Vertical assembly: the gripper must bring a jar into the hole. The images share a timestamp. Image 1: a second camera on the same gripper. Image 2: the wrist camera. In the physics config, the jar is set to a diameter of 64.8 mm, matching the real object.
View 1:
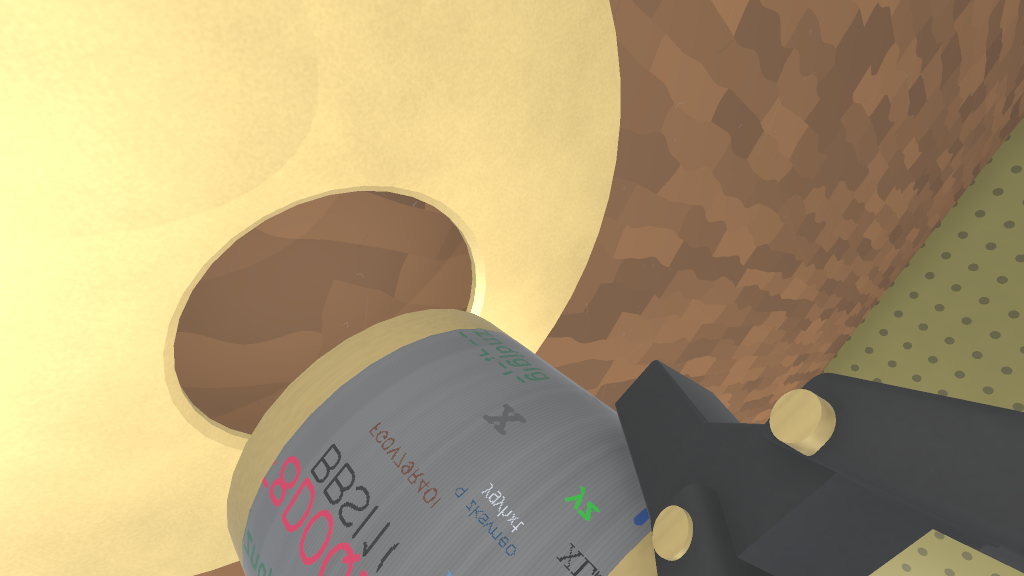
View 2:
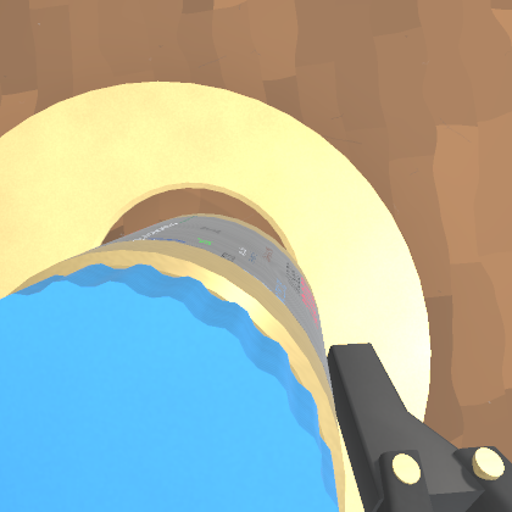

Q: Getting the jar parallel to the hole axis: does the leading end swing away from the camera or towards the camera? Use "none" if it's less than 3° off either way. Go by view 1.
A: towards
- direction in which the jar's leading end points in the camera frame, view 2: [0.20, 0.05, 0.98]
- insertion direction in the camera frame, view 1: [-0.59, -0.53, 0.61]
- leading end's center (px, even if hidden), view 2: x=206, y=324
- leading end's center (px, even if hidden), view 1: x=394, y=442
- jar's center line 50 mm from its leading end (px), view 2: x=160, y=405
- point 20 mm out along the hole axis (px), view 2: x=186, y=309
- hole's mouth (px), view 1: x=354, y=334
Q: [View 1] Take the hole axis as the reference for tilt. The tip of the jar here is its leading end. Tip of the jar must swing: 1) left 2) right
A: 2
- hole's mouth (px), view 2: x=191, y=293
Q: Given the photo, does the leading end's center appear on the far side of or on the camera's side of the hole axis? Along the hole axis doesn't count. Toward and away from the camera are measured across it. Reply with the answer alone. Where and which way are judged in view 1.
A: far side
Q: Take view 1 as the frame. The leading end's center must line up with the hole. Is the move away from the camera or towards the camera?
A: towards
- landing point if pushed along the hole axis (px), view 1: x=339, y=354
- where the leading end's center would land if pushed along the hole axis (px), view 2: x=209, y=296
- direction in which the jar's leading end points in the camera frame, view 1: [-0.66, -0.41, 0.64]
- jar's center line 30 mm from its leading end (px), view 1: x=482, y=546
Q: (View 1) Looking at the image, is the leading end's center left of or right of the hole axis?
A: left
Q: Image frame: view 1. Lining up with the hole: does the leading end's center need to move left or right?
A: right
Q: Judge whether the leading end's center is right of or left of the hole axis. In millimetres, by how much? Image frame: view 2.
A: right, 6.5 mm
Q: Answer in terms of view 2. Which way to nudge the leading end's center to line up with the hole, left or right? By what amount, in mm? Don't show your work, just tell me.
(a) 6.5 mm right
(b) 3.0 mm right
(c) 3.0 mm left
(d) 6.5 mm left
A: d
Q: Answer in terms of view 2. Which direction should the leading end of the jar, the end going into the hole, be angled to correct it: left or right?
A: left
